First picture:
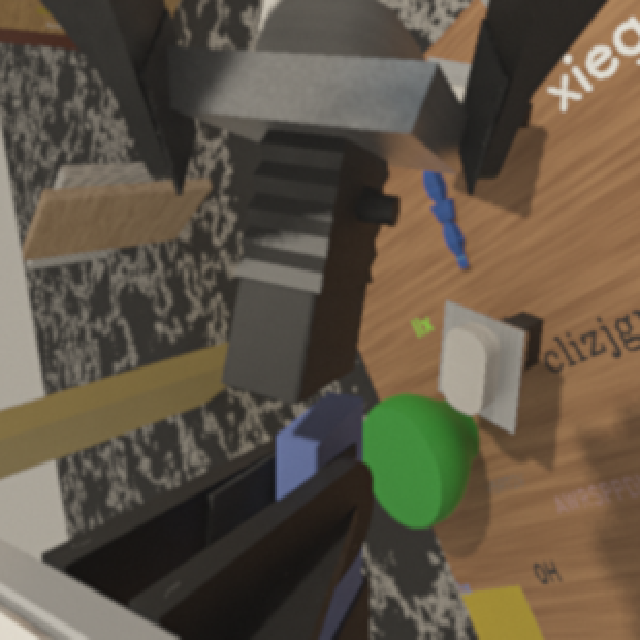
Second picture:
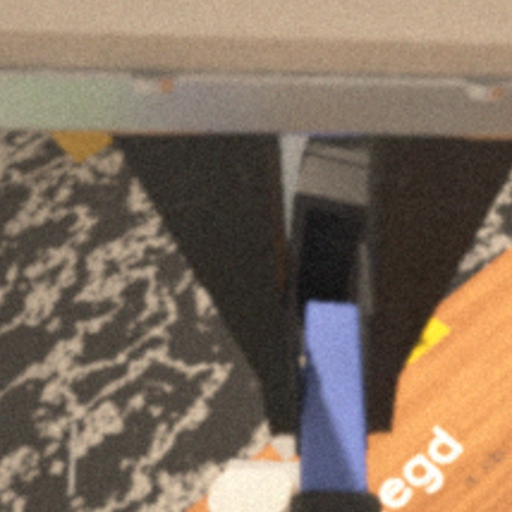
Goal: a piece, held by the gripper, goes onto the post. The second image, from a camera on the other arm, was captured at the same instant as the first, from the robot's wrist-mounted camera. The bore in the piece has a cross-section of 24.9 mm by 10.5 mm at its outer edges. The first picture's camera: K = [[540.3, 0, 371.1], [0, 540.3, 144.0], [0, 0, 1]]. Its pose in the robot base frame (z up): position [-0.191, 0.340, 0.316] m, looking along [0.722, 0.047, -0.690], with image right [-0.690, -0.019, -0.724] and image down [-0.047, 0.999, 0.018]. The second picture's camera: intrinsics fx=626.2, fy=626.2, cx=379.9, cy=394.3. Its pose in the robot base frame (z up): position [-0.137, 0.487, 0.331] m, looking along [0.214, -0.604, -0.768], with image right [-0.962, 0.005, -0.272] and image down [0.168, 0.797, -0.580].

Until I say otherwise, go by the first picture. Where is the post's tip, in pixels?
(323, 416)
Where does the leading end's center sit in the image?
(294, 376)
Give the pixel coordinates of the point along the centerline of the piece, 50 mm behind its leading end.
(335, 135)
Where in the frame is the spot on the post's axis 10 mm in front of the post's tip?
(323, 369)
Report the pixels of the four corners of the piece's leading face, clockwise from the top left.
(218, 383), (291, 353), (355, 370), (297, 406)
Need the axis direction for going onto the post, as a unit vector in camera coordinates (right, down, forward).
[0.00, 1.00, -0.04]
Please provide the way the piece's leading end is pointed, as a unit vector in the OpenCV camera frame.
[-0.16, 0.98, -0.14]
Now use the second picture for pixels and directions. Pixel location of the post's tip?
(328, 349)
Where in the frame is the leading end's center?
(324, 271)
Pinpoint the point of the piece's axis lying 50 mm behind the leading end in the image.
(341, 178)
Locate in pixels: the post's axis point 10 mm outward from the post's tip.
(327, 316)
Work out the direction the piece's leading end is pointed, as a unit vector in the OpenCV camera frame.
[-0.02, 0.64, -0.77]
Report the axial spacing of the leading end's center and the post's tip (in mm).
11.9 mm
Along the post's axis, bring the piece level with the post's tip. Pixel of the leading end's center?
(324, 311)
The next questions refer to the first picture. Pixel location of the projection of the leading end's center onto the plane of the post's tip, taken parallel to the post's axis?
(293, 436)
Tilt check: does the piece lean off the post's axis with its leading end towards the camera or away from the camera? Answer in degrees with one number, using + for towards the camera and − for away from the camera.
+5
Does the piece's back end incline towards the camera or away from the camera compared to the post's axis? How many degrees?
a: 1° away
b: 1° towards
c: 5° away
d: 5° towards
c
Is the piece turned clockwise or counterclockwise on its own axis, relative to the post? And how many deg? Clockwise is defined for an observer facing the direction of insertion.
Counterclockwise, 4°
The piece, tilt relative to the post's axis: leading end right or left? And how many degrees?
Left, 9°
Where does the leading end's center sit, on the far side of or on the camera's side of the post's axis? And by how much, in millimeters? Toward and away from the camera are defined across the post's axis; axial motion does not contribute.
Camera's side, 8.2 mm
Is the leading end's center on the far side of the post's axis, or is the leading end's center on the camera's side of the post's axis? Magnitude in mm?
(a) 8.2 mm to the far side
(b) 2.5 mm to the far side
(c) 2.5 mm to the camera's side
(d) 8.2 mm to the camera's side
d
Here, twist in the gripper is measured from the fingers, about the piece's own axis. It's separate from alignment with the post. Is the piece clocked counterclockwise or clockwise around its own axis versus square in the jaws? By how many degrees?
Clockwise, 22°
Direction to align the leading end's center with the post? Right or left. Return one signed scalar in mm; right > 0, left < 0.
+6.2
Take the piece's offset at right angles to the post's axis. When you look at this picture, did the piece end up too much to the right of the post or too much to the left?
left
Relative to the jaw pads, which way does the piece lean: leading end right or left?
Left
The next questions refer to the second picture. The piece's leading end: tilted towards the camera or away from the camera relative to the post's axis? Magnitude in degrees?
Towards, 9°
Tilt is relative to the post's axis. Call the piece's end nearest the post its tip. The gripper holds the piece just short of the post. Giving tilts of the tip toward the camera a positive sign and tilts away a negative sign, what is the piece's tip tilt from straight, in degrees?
+9°
